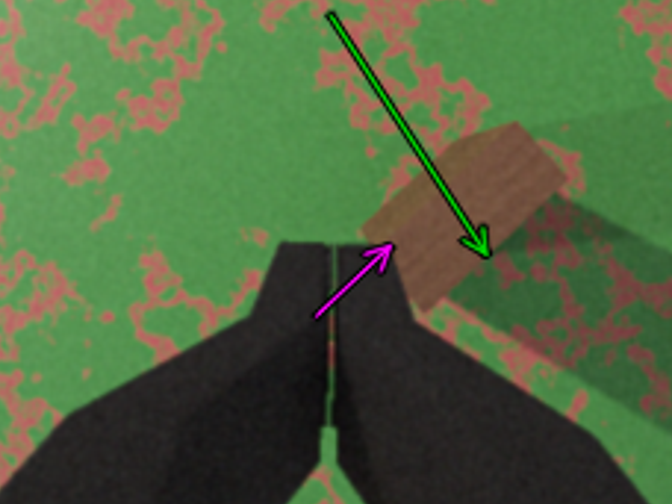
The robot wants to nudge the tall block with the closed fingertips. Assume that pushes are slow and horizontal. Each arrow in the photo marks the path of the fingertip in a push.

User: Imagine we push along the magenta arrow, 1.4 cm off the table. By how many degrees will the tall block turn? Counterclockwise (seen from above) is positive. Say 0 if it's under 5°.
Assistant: 0
